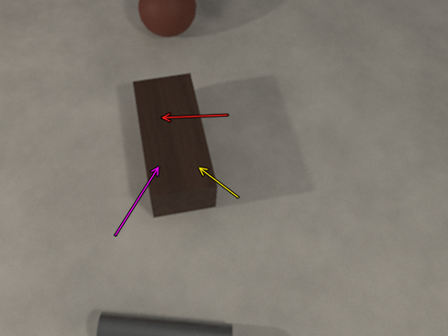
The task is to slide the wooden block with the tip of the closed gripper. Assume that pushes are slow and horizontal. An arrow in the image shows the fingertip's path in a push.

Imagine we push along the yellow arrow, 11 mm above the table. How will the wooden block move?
It slides, and turns clockwise by about 15° (seen from above).
